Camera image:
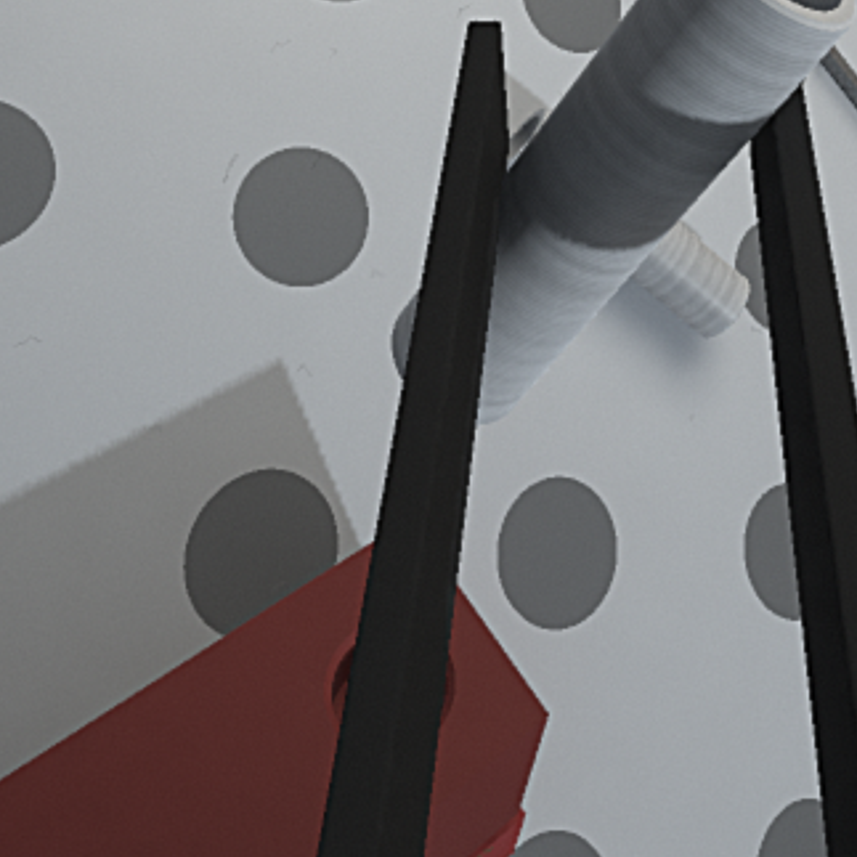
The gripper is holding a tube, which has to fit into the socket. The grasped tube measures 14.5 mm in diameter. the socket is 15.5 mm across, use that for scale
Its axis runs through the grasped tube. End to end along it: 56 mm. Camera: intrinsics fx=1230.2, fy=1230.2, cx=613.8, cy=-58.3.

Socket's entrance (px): (390, 683)
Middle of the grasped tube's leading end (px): (458, 357)
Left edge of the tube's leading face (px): (392, 331)
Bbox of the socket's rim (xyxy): [332, 625, 447, 747]
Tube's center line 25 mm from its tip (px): (585, 201)
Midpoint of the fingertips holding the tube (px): (629, 82)
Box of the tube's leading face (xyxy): [391, 294, 522, 425]
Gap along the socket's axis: 74.5 mm
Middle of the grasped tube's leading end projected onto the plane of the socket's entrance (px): (398, 712)
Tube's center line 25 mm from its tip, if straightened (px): (488, 178)
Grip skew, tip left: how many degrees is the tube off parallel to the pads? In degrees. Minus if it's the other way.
31
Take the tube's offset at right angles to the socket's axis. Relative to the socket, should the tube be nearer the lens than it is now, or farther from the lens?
Farther
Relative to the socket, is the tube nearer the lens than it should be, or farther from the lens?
Nearer
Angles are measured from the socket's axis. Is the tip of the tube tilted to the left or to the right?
The tip is tilted to the left.
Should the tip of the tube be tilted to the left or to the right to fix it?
The tip should be tilted to the right.
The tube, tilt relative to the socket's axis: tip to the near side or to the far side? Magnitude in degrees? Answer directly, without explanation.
1° to the near side
